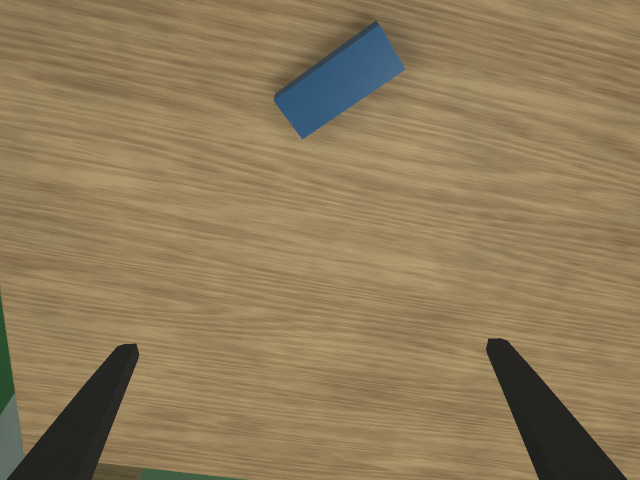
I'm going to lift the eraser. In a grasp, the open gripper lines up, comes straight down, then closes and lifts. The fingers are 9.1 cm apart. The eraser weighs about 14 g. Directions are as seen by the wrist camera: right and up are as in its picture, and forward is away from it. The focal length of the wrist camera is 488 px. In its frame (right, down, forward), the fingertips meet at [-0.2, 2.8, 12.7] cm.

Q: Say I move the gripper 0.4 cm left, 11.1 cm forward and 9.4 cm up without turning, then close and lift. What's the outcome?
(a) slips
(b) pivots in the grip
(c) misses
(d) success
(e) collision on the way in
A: a

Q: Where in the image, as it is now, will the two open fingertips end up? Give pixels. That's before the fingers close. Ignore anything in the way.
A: [214, 105] and [400, 104]

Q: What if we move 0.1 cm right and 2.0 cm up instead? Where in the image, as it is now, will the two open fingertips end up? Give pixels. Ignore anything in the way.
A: [142, 272] and [491, 267]

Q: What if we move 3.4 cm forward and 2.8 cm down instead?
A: [176, 411] and [451, 406]

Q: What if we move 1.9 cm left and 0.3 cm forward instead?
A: [70, 346] and [413, 341]

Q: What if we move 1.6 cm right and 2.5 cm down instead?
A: [199, 445] and [547, 439]
